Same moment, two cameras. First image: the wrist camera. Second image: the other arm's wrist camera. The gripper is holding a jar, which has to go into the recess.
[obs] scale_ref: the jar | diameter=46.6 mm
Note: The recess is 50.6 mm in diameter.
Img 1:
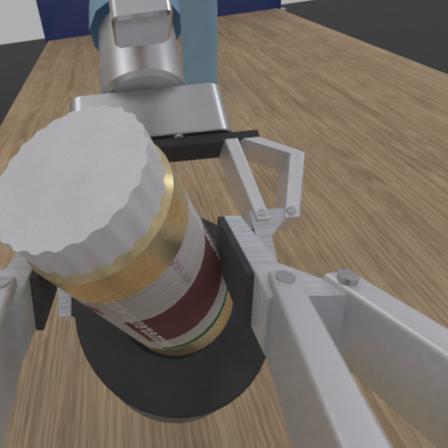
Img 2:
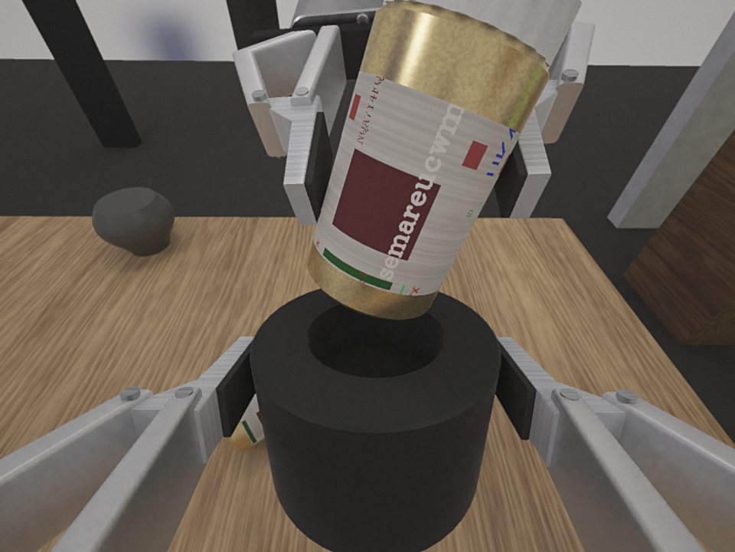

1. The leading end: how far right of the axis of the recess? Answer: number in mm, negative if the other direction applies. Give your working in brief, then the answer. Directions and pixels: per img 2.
Leading end at [369, 281], recess at [375, 330]
Gap along the axis ≈ 18.3 mm
Pushed straight in, it lands at [369, 324]
Its miss has a component of 5.7 px left
Scale that way ≈ 2.64 px/mm
Offset = 5.7 / 2.64 = 2.2 mm
So: -2.2
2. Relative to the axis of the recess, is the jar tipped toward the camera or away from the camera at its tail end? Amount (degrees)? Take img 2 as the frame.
5 deg toward
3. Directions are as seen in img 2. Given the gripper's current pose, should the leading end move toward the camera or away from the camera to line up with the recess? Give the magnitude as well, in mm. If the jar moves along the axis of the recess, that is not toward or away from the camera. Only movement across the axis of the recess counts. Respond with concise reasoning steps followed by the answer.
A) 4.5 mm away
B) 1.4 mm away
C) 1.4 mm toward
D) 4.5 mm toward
Img 2: leading end at [369, 281], recess at [375, 330]
Img 1: leading end at [176, 292], recess at [169, 295]
Let g be the gap along the axis, d the offset away from img 2's camera, and s the offset to the right in img 2
s ≈ -2.2 mm
In img 2 it looks 17.7 mm out along the axis: 0.83 g + 0.55 d + 0.01 s = 17.7
In img 1 it looks 1.5 mm out along the axis: 0.29 g - 0.94 d - 0.17 s = 1.5
Solving: g = 18.4 mm, d = 4.5 mm
So: D
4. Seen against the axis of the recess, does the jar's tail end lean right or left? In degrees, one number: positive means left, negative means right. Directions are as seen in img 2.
-19
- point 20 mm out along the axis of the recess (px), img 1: [170, 280]
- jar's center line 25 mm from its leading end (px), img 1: [154, 268]
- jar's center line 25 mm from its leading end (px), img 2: [394, 218]
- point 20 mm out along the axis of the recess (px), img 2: [375, 282]
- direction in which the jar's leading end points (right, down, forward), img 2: [-0.32, 0.83, 0.46]
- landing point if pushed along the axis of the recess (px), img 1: [175, 305]
